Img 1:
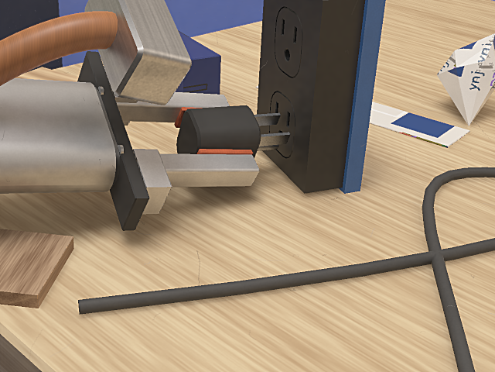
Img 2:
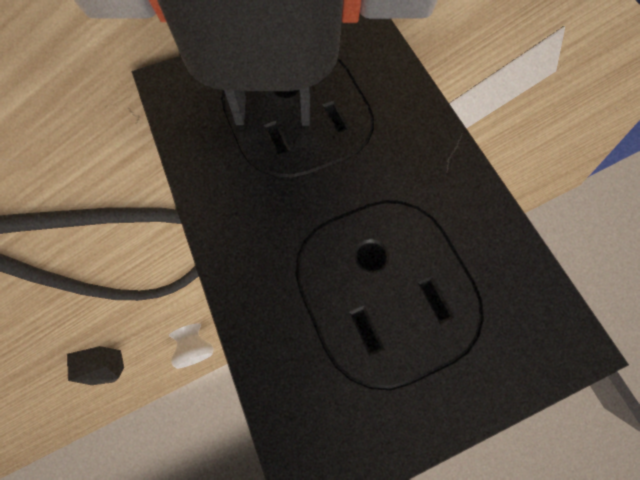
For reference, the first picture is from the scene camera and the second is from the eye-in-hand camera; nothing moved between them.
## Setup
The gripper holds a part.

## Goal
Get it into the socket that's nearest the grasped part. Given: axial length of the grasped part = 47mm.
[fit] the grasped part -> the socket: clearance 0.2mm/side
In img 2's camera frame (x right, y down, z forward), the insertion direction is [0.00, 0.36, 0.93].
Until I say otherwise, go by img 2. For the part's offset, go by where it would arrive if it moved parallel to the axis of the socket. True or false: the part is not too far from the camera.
False
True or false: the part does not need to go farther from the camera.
True
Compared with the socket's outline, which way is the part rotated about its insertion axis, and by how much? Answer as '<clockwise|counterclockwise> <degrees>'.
clockwise 23.3
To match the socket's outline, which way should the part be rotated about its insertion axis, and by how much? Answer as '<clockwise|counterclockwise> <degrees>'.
counterclockwise 23.3
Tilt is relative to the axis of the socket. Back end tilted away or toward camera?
toward
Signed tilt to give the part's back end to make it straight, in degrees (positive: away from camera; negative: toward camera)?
+3.1°
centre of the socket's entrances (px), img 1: [281, 124]
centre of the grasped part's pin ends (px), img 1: [280, 135]
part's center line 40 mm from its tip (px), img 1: [201, 142]
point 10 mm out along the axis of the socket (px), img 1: [262, 127]
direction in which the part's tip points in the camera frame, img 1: [0.91, -0.10, 0.40]
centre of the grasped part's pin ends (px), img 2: [274, 90]
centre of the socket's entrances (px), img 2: [296, 107]
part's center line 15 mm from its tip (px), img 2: [265, 28]
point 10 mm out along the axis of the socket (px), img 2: [294, 69]
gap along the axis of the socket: 1.6 mm
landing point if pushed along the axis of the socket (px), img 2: [275, 96]
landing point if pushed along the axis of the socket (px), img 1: [283, 135]
